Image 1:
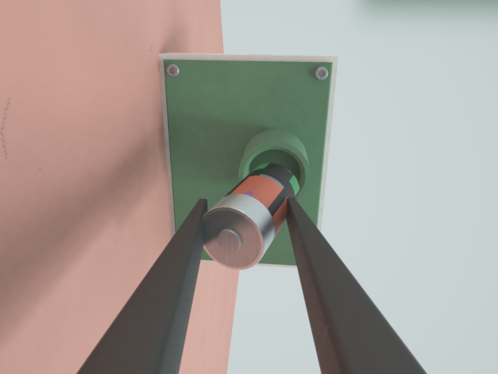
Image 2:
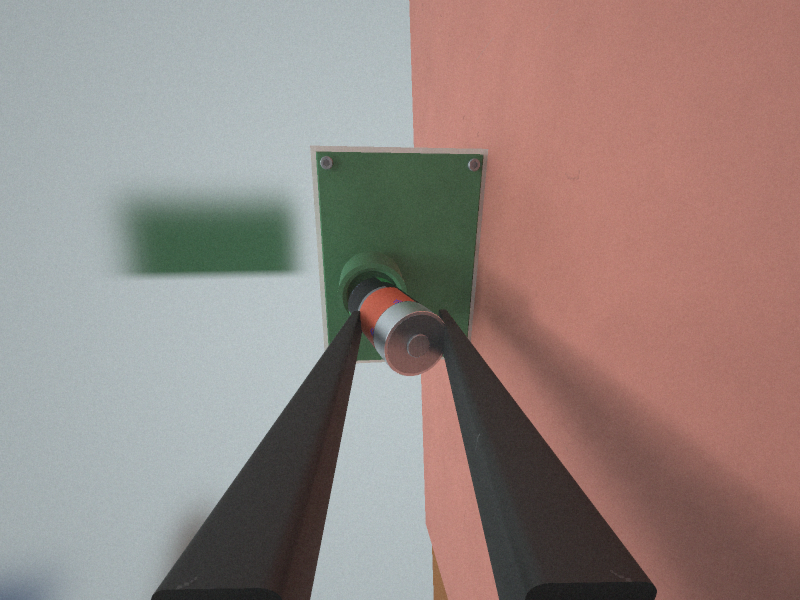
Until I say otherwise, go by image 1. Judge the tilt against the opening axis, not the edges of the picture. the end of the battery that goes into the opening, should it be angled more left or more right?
left
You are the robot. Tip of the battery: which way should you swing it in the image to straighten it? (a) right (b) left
b
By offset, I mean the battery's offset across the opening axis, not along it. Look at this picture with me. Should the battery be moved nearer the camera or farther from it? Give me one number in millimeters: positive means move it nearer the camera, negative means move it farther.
+1.6 mm
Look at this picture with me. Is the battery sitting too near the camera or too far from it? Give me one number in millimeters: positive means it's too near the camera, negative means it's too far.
-1.6 mm
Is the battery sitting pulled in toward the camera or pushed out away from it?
Pushed out away from the camera, 1.6 mm.
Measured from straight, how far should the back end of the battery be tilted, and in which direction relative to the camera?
2.2°, toward the camera
